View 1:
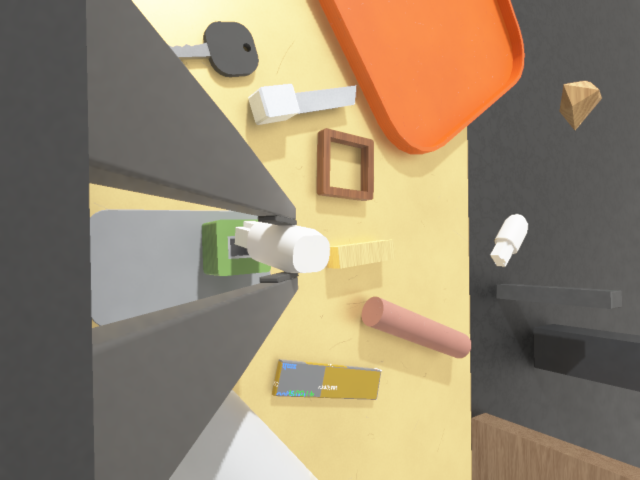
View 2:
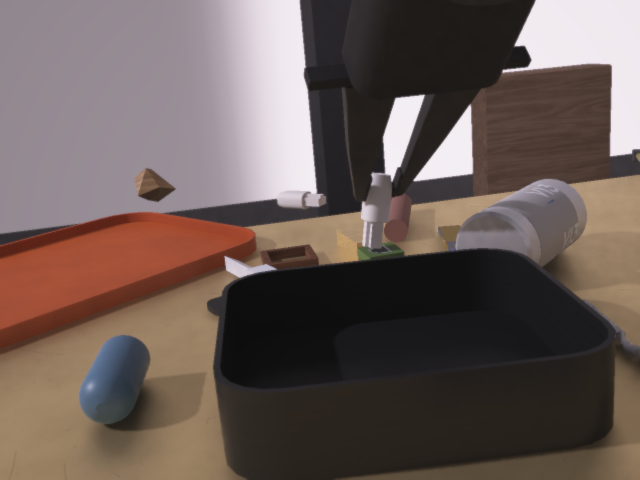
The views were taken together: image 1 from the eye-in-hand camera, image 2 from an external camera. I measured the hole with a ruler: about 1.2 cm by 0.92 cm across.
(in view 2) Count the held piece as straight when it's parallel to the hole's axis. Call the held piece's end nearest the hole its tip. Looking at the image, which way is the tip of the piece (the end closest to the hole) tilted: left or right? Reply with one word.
left
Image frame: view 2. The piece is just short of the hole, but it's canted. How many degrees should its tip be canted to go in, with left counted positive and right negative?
-8.8°
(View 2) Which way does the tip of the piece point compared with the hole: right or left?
Left
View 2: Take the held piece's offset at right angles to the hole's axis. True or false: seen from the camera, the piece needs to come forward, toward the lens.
False
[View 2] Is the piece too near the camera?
Yes
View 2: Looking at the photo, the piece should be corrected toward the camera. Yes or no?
No
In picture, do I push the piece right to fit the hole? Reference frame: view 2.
Yes
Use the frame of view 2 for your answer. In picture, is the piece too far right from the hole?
No
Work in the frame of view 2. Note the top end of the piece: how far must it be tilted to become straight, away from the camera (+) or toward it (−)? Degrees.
-7.2°
